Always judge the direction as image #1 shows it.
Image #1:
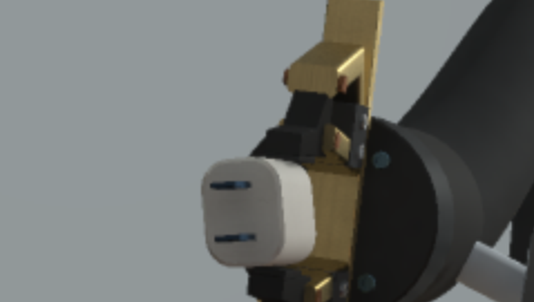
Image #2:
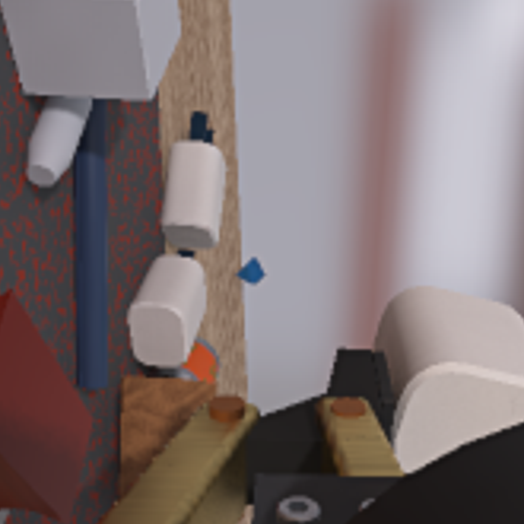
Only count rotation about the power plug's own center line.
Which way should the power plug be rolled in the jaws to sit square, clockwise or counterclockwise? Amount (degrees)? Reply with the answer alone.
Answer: clockwise, 12°
